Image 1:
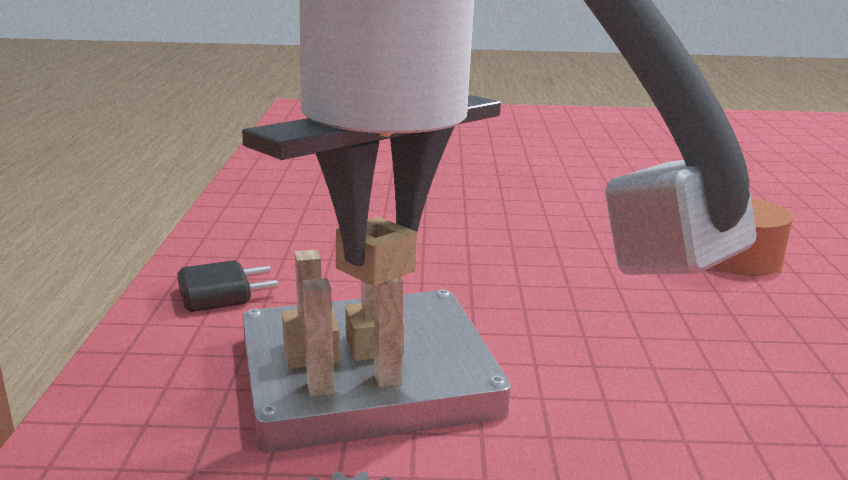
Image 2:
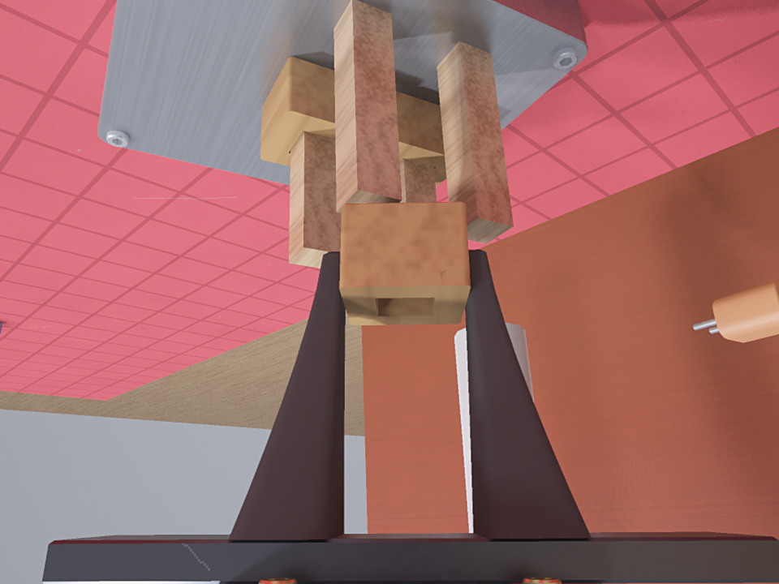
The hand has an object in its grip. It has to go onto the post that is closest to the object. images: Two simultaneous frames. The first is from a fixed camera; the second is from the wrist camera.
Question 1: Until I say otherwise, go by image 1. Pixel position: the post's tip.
[388, 277]
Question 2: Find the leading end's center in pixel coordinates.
[375, 269]
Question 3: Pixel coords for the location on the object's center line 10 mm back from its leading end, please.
[376, 245]
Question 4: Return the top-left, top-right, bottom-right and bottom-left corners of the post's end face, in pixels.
[373, 273], [397, 271], [403, 281], [378, 284]
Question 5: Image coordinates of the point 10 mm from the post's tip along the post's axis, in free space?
[388, 254]
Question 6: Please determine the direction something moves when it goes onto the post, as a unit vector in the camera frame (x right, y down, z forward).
[-0.02, 0.92, 0.40]
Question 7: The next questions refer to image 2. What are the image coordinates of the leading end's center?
[404, 229]
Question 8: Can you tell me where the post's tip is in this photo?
[368, 206]
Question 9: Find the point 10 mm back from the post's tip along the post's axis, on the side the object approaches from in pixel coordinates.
[370, 251]
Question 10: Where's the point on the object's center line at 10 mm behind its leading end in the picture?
[404, 276]
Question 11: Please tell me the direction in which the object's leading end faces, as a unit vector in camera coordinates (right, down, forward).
[-0.01, -0.94, 0.34]
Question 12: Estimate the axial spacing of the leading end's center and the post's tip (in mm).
5.6 mm
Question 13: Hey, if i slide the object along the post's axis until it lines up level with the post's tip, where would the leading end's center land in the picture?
[402, 204]
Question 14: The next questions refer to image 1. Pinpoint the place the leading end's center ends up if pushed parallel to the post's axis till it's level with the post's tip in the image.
[375, 282]
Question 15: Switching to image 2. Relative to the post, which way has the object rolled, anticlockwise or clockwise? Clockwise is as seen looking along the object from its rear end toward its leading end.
Anticlockwise
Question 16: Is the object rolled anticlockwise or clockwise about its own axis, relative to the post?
Anticlockwise
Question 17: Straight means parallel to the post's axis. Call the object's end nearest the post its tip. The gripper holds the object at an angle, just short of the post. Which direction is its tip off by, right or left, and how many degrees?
Right, 2 degrees
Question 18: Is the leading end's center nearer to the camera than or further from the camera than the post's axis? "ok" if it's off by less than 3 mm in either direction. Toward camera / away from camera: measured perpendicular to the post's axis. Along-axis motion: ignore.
ok
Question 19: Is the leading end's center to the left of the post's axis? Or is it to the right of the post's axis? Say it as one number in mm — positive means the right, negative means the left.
6.7
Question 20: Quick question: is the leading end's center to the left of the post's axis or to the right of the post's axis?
Right
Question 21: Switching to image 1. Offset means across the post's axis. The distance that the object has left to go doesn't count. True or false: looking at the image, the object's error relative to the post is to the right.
False
